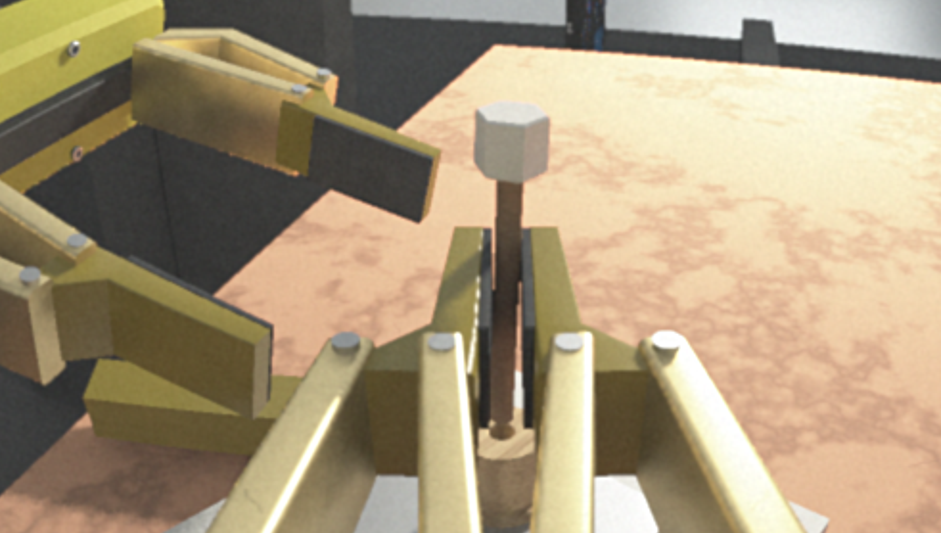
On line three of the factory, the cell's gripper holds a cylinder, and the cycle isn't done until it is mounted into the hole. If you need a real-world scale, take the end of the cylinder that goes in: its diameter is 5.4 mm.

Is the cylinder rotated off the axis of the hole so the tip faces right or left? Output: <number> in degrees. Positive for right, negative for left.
-2
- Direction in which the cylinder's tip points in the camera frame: [-0.03, 0.92, 0.39]
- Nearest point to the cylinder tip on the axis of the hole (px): x=501, y=409
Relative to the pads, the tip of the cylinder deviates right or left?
Left
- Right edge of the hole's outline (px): x=514, y=431
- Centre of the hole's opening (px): x=501, y=431
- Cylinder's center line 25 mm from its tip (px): x=505, y=325
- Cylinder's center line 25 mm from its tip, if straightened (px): x=501, y=324
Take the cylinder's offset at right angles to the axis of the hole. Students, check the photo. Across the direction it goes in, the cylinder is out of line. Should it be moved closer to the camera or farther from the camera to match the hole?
Farther
